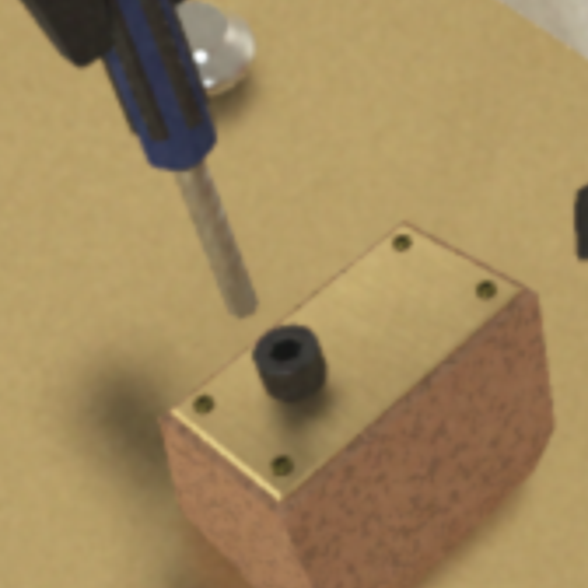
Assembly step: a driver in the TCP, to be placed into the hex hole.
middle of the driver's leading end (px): (244, 309)
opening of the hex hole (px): (285, 348)
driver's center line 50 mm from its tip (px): (168, 112)
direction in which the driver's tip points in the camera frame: [0.26, 0.65, 0.71]
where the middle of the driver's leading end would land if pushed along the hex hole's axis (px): (257, 344)
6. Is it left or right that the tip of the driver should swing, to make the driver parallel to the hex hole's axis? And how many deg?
0°
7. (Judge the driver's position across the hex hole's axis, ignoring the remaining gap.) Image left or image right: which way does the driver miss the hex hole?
Image left
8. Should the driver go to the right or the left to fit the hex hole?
It should go to the right.
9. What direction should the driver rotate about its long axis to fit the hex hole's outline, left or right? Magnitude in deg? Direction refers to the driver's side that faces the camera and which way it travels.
Unclear from this view: somewhere between 10° left and 27° right. I'd look again from closer, or from another side.
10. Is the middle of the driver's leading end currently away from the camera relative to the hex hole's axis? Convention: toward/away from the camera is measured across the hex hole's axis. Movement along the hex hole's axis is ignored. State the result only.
yes
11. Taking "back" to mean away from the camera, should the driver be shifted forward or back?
forward
